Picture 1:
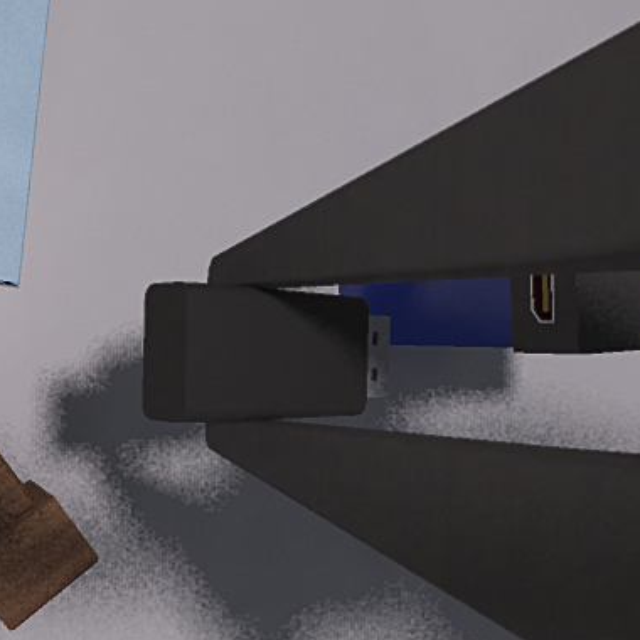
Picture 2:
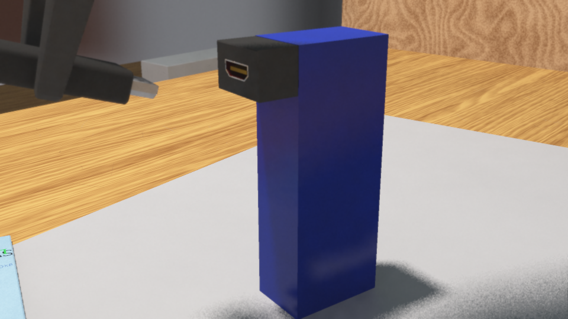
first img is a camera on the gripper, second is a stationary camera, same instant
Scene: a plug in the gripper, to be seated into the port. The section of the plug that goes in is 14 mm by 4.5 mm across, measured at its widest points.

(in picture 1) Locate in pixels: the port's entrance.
(541, 282)

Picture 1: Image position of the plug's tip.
(380, 356)

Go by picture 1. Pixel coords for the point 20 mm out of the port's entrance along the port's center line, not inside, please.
(459, 285)

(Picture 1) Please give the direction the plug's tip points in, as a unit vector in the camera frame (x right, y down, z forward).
[0.74, 0.02, 0.67]

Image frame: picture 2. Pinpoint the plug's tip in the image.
(149, 88)

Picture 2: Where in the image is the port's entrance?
(236, 70)

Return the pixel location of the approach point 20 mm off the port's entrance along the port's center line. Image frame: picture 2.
(186, 77)

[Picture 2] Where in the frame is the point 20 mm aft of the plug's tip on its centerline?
(84, 76)

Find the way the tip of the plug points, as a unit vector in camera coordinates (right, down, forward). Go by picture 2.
[0.82, 0.11, 0.56]

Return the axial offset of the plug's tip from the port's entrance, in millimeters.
39

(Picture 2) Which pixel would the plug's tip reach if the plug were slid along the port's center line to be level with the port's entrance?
(254, 73)

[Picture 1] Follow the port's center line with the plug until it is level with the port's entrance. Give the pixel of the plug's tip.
(547, 344)

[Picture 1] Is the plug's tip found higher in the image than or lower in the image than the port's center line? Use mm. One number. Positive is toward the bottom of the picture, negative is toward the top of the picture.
12

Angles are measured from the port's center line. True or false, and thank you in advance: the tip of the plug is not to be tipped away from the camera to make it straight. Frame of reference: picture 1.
True

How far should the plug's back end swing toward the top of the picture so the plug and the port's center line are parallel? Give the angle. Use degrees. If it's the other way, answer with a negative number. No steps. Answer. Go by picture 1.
-4

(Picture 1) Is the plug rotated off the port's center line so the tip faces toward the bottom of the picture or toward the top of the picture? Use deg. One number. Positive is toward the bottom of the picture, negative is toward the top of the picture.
4
